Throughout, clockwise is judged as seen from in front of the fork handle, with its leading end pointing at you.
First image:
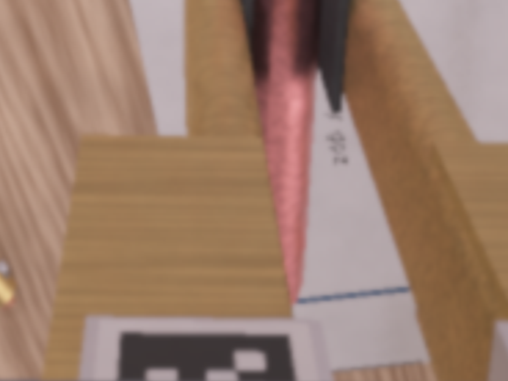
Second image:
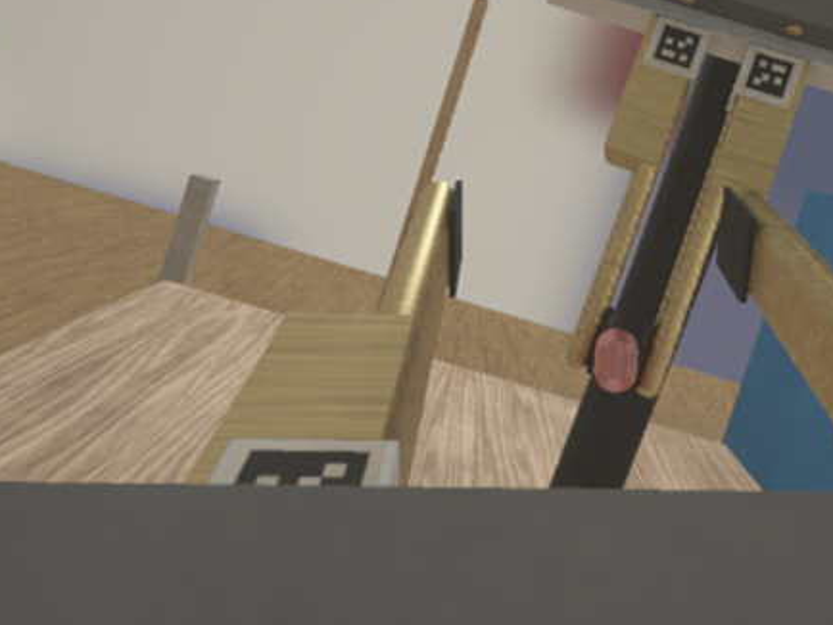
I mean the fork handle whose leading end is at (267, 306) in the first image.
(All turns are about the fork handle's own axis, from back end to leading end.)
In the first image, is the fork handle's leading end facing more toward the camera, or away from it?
Away
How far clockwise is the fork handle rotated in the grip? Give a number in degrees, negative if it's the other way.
-17
